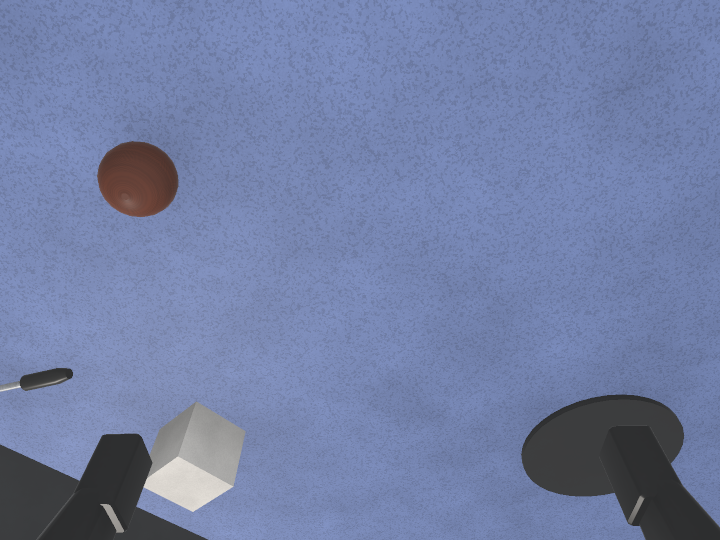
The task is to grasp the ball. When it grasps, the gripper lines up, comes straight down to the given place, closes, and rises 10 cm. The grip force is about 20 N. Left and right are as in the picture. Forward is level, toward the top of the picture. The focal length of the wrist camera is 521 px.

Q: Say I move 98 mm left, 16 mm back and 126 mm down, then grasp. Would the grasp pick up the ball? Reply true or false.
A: false

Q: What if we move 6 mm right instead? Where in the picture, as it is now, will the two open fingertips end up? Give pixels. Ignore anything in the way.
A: (177, 448) and (633, 441)

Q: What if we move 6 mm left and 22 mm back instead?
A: (143, 508) and (551, 502)

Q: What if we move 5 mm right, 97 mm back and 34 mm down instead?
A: (253, 534) and (508, 531)

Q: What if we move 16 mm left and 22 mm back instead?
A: (102, 508) and (507, 502)
